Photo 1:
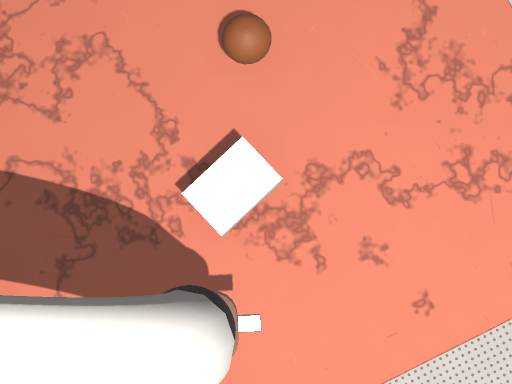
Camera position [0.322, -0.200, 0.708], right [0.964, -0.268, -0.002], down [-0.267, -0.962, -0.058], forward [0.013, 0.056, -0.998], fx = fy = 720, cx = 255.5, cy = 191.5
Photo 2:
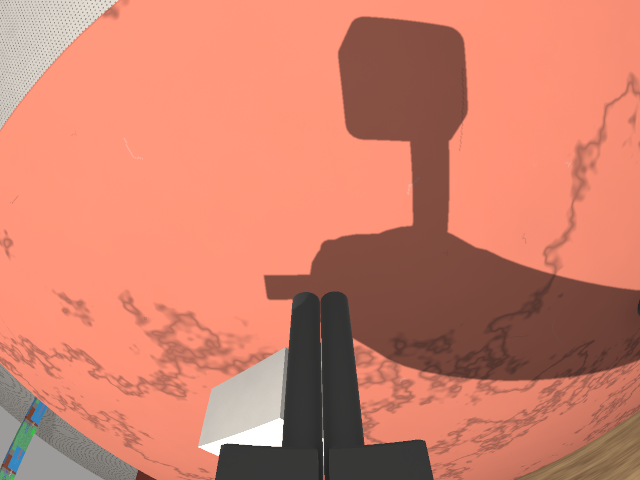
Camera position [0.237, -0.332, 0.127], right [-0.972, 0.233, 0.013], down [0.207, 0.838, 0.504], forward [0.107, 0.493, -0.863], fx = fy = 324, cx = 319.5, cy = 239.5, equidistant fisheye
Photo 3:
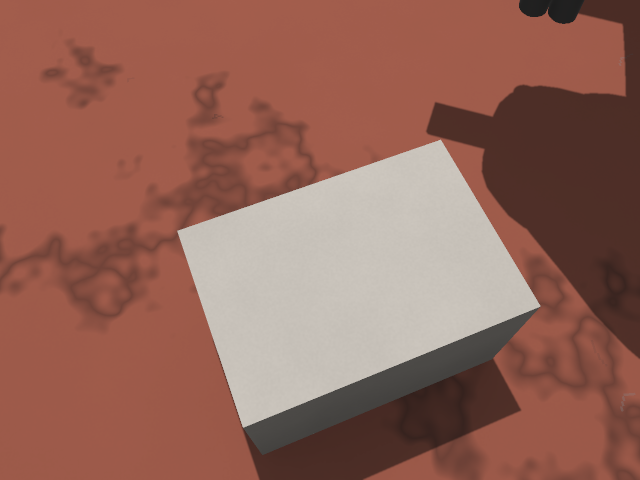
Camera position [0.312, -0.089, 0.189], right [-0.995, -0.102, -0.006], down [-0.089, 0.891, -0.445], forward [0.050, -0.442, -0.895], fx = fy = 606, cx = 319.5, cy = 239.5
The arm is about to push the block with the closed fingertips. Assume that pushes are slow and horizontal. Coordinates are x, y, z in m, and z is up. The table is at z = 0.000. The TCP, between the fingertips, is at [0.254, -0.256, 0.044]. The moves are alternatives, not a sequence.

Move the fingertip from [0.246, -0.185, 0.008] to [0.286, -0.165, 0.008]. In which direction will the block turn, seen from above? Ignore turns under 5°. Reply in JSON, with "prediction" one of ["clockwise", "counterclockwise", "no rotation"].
{"prediction": "no rotation"}

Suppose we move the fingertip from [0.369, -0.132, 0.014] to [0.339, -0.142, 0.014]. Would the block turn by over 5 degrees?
No.

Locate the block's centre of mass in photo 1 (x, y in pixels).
[232, 187]

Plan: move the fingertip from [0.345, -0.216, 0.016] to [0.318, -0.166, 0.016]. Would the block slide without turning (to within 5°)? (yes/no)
yes

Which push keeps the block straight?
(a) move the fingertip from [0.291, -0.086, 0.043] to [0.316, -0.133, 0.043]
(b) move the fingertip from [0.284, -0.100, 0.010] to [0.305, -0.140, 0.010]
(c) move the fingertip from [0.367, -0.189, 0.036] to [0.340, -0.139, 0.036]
(b)

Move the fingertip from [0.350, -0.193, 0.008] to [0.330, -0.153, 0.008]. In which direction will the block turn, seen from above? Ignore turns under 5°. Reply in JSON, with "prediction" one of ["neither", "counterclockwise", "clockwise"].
{"prediction": "counterclockwise"}

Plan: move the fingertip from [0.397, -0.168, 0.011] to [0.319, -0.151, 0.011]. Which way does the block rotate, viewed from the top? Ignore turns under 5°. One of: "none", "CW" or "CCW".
CCW

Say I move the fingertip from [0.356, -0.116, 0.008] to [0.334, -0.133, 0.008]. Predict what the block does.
It slides along with almost no turn.

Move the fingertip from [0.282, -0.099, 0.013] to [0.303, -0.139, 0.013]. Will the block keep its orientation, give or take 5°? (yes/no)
yes

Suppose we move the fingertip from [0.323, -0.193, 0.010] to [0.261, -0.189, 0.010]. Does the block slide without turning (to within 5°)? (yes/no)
no
